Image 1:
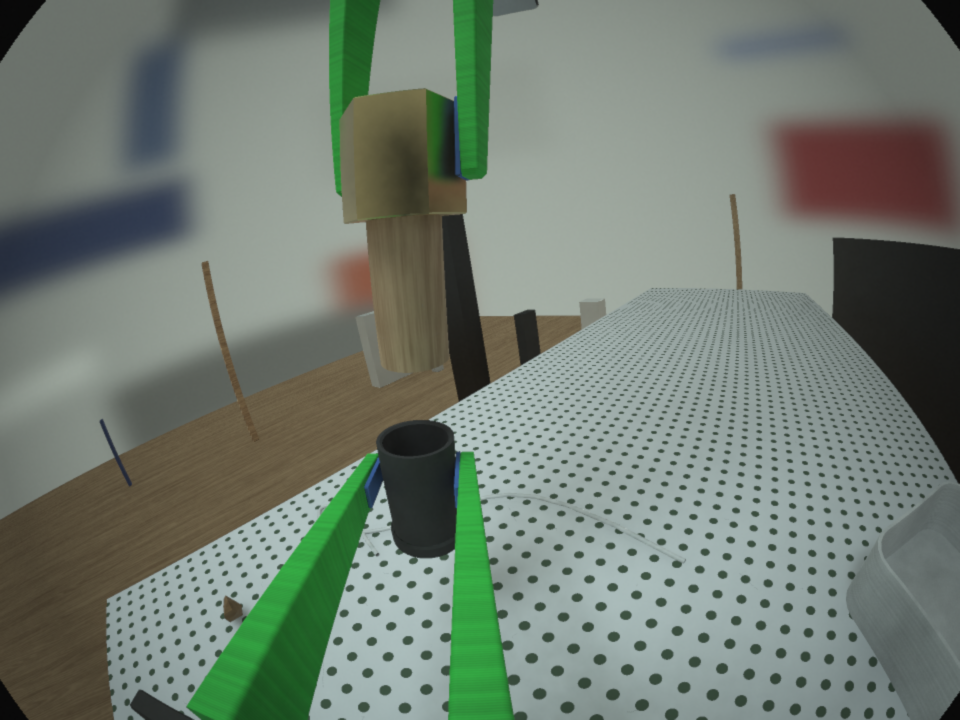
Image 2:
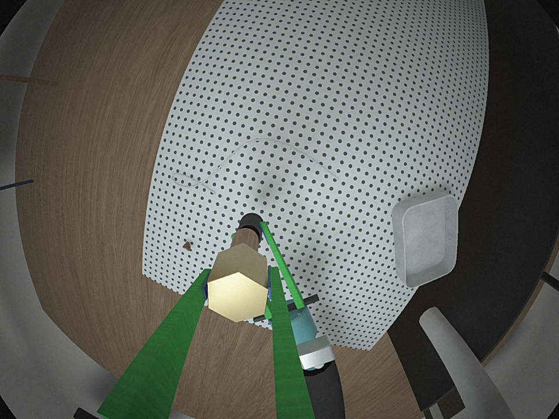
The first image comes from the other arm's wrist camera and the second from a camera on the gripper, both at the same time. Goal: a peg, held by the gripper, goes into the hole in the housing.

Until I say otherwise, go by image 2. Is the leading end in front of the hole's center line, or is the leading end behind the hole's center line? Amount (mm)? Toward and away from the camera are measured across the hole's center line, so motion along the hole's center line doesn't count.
in front, 5.9 mm
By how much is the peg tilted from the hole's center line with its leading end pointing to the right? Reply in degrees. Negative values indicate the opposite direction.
-3
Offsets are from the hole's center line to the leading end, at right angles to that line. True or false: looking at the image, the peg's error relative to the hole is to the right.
False
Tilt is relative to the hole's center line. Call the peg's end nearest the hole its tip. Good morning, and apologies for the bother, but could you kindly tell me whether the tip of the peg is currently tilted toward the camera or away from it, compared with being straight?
Toward
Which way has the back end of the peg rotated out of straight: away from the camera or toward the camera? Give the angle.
Away from the camera, 4°
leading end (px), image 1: (414, 358)
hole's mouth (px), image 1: (414, 437)
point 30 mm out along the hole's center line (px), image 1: (406, 365)
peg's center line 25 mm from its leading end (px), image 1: (408, 294)
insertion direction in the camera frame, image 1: [0.03, 0.95, 0.32]
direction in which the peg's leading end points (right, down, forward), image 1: [0.03, 0.91, 0.40]
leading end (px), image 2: (245, 240)
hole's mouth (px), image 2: (248, 236)
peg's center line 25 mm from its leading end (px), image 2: (243, 251)
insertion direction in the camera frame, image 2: [-0.06, -0.22, 0.97]
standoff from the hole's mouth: 30.8 mm
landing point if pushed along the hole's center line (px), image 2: (248, 231)
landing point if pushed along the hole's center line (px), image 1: (422, 430)
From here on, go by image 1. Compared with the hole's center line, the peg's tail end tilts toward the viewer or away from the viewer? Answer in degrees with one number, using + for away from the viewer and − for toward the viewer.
-5
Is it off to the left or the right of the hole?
right
